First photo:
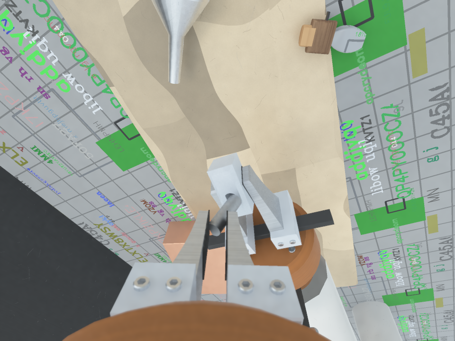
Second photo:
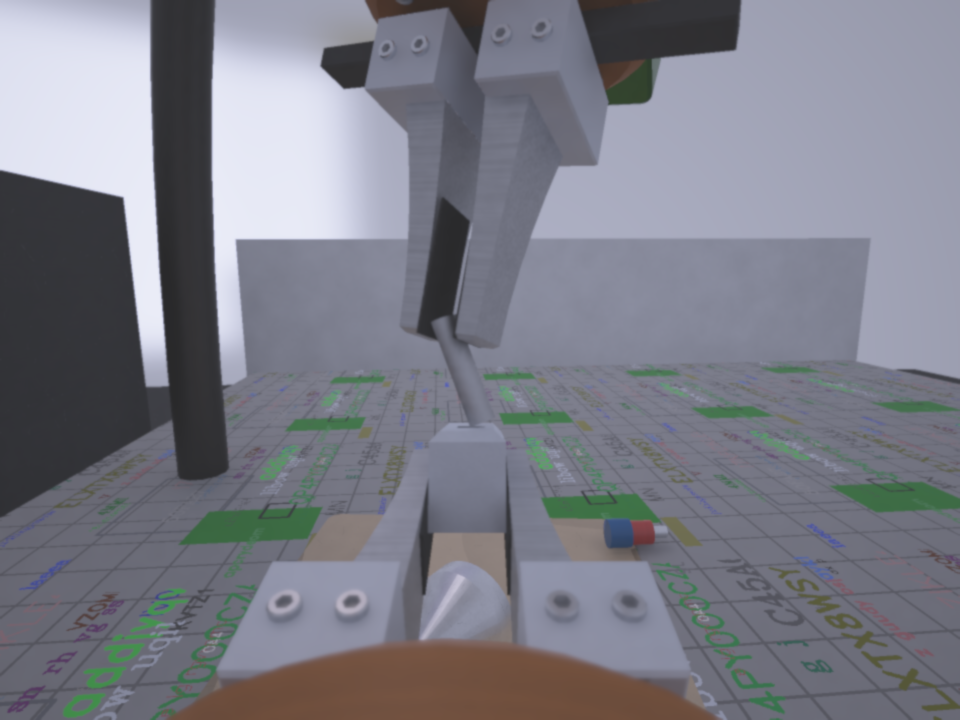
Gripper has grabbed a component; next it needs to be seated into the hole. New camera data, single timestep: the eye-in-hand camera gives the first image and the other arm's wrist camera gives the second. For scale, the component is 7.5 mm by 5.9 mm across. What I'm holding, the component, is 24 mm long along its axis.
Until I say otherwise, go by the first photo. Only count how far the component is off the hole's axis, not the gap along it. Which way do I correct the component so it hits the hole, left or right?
left
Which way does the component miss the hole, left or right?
right
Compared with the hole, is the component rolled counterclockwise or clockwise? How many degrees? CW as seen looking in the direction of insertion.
counterclockwise, 2 deg
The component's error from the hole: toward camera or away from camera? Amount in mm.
Toward camera, 1 mm.
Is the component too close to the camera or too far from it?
Too close
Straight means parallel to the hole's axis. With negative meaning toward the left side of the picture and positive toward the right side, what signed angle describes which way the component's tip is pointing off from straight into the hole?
+16°
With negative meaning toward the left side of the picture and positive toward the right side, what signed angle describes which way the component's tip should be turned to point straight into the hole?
-16°
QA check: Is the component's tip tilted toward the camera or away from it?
The tip is tilted 13° toward the camera.
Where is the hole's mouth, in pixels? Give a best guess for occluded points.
(230, 199)
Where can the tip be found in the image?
(235, 200)
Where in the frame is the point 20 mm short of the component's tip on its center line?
(217, 224)
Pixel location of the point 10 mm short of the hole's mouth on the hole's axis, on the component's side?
(227, 209)
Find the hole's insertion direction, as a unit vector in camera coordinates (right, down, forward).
[0.16, -0.42, 0.89]
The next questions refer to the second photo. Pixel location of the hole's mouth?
(467, 426)
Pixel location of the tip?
(479, 422)
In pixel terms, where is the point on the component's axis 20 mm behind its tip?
(447, 336)
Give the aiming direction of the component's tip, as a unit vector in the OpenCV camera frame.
[0.35, 0.94, -0.04]
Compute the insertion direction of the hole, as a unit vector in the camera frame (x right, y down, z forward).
[0.00, 1.00, -0.07]
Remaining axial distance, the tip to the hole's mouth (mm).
1 mm
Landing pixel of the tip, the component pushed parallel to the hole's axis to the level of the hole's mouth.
(479, 427)
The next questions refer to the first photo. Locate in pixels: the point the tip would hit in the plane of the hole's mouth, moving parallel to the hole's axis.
(235, 199)
